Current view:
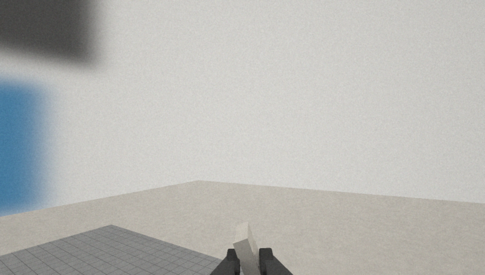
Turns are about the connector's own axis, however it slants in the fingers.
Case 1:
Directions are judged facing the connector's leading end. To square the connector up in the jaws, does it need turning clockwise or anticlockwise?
anticlockwise
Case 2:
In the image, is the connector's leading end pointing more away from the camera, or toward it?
away
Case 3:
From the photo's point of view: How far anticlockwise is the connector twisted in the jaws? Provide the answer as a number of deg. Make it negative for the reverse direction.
18.5
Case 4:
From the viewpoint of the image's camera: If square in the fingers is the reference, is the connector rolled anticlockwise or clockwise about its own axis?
anticlockwise
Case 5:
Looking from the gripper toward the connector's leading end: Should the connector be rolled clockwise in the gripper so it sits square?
yes
